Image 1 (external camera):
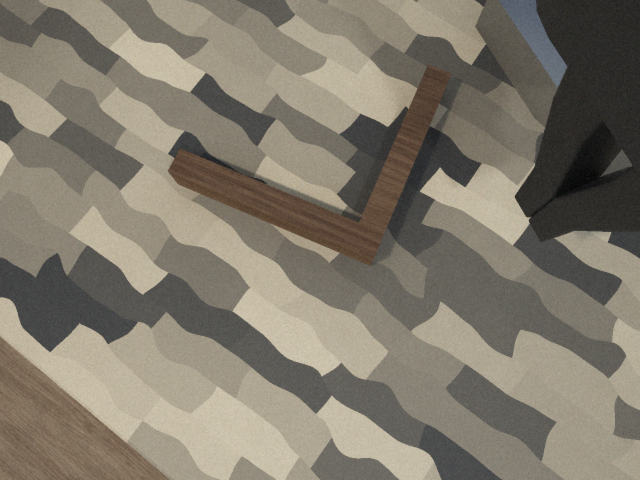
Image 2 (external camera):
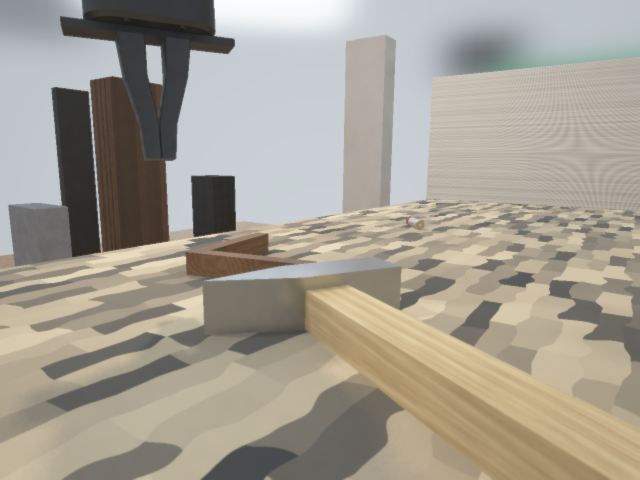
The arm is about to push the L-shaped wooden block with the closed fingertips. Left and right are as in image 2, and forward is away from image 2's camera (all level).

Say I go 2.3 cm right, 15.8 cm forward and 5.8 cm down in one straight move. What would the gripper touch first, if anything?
Nothing
